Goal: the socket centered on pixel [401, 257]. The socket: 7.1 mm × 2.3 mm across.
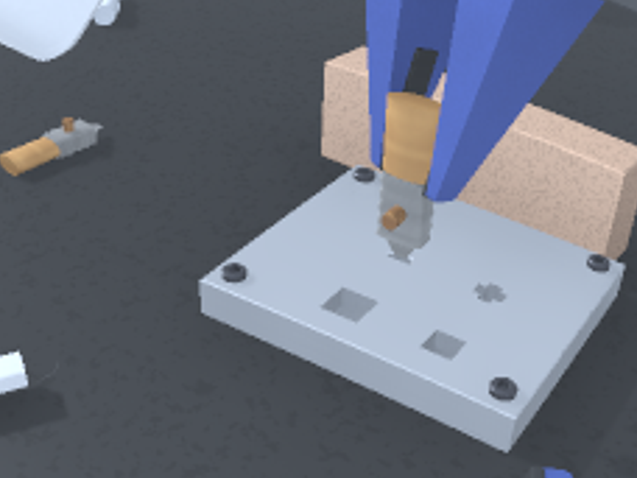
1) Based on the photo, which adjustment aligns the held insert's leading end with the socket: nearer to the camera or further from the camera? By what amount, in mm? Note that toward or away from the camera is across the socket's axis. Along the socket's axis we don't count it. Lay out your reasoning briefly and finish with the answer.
Tip at [401, 256], socket at [401, 257]
Gap along the axis ≈ 19.7 mm
Pushed straight in, it lands at [392, 334]
Its miss has a component of 77.3 px nearer to the camera
Scale that way ≈ 2.64 px/mm
Offset = 77.3 / 2.64 = 29.3 mm
Answer: 29.3 mm further
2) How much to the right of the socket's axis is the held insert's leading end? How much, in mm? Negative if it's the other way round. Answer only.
-0.1
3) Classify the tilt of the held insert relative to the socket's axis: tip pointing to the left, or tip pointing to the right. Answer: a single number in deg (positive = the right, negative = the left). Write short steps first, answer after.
Tip at [401, 256]
30 mm back along its center line: [415, 117]
If it were straight, that would be at [415, 117]
The difference has a component of 0.4 px to the left
At about 5.66 px/mm, that's 0.4 / 5.66 = 0.1 mm
Its rear end leans asin(0.1 / 30) = 0° that way
Answer: 0
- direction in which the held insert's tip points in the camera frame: [-0.01, 0.69, 0.73]
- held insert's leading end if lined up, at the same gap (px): [409, 184]
